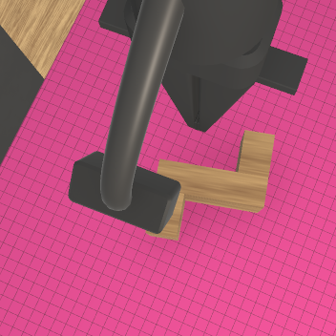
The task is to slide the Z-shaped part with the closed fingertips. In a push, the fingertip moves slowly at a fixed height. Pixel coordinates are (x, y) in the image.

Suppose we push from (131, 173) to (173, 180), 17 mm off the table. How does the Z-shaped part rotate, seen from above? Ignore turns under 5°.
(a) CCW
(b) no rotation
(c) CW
b
